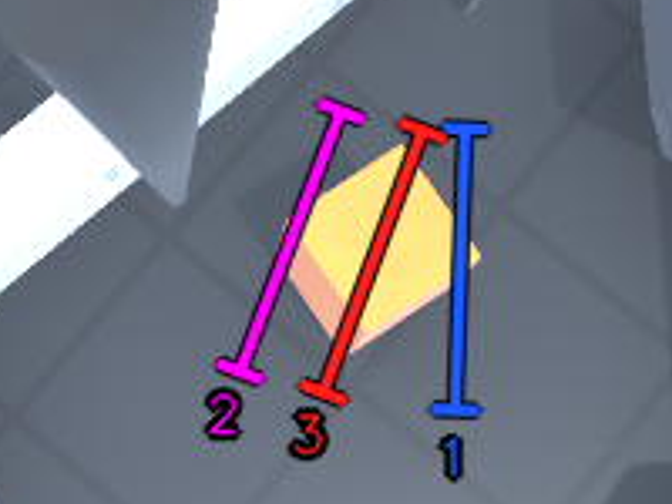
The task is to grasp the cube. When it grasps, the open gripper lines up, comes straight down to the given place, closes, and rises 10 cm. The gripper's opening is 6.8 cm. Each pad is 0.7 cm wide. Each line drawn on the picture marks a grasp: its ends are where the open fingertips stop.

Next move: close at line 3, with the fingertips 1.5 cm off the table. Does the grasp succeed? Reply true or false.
true
